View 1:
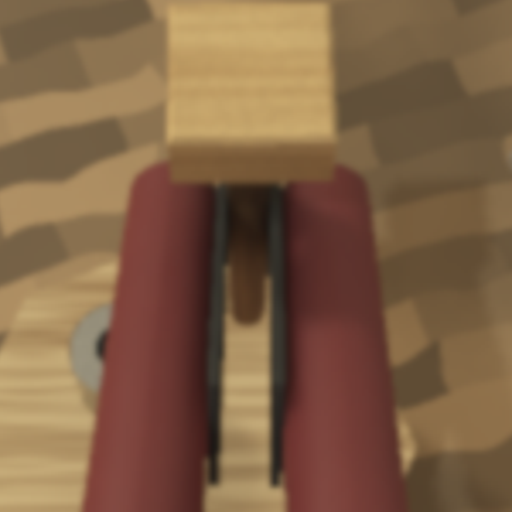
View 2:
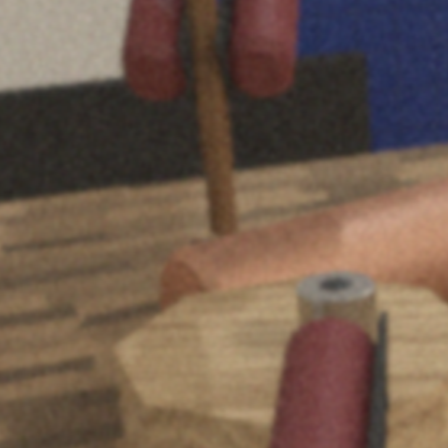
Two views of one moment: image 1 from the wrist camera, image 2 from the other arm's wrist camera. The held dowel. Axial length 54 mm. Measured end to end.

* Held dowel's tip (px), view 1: [247, 309]
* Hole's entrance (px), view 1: [117, 346]
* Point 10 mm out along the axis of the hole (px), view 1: [110, 318]
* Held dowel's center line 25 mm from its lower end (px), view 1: [248, 220]
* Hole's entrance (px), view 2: [335, 284]
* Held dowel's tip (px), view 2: [224, 231]
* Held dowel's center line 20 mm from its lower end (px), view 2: [211, 104]
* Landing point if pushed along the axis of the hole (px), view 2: [230, 290]
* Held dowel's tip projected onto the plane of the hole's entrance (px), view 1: [247, 338]
